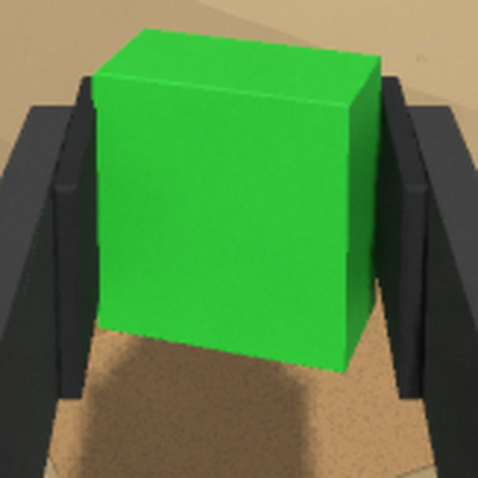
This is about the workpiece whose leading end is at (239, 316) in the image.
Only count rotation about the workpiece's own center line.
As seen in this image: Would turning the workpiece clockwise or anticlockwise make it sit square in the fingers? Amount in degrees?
anticlockwise, 18°

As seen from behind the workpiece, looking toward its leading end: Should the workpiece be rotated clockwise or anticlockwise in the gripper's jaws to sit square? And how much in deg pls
anticlockwise, 18°
